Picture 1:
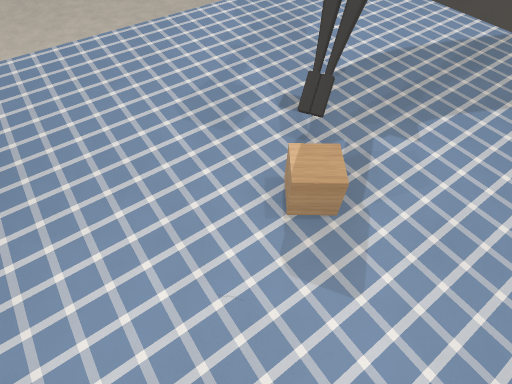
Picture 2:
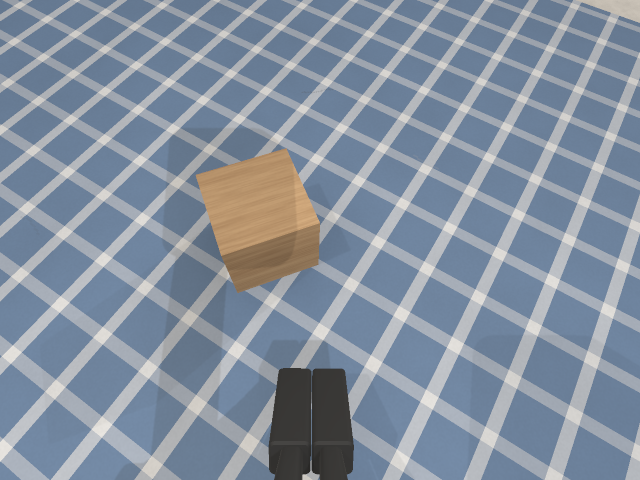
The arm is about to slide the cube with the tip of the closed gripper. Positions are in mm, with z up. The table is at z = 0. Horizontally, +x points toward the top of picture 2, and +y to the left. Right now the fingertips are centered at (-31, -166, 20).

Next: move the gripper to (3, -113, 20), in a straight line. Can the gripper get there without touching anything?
Yes.
